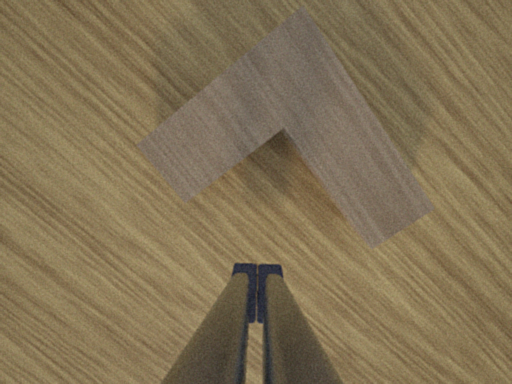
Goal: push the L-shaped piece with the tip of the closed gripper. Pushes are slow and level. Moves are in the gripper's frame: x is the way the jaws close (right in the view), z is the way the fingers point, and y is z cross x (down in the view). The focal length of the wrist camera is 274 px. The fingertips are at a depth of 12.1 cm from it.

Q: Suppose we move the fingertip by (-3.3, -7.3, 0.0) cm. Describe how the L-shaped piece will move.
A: It slides, and turns clockwise by about 40° (seen from above).

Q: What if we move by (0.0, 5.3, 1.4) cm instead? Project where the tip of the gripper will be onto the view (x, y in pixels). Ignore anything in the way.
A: (255, 351)
